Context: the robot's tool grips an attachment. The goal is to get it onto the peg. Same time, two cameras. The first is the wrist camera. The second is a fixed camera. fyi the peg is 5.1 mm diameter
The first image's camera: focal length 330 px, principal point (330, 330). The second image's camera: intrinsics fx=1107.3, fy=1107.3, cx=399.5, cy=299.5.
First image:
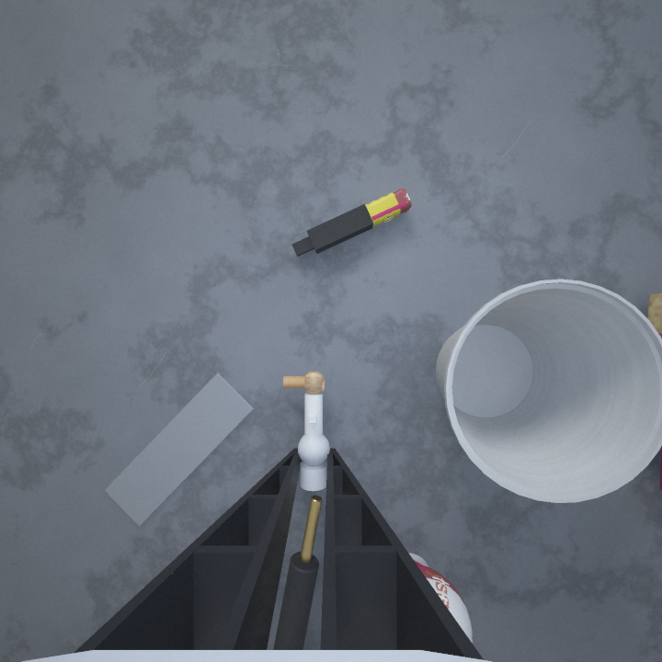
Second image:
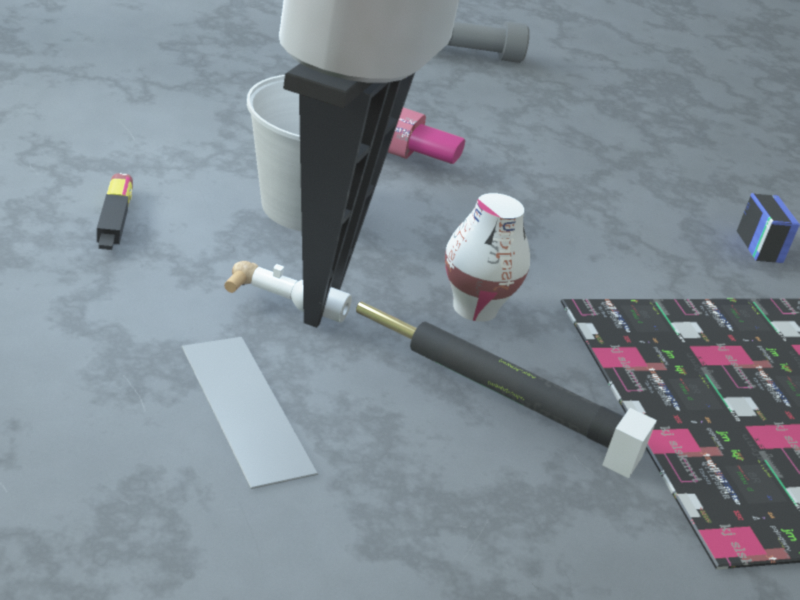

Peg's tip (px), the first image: (316, 497)
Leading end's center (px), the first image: (313, 484)
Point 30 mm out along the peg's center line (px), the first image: (329, 430)
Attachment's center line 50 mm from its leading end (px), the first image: (313, 371)
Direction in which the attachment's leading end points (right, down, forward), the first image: [0.00, 1.00, 0.00]
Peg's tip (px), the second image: (358, 306)
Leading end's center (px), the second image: (346, 308)
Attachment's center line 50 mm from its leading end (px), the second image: (234, 268)
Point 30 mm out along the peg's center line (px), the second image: (297, 277)
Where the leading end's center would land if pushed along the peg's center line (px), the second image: (354, 313)
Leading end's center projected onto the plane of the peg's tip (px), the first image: (312, 494)
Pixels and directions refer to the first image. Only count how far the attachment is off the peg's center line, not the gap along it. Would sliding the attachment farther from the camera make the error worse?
Yes
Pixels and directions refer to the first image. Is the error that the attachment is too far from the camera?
Yes
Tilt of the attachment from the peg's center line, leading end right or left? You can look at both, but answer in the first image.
Right
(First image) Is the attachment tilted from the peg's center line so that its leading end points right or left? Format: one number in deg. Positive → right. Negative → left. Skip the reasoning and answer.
10.6
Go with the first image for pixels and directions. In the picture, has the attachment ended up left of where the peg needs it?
Yes
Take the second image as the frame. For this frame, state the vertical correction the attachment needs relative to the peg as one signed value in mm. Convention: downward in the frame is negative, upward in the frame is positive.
+3.0 mm
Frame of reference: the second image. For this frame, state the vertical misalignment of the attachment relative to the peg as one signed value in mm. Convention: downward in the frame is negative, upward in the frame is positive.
-3.0 mm
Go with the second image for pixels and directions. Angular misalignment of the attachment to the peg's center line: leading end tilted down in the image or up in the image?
Up
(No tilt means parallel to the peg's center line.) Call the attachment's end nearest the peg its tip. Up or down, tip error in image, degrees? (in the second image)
Up 6.2°
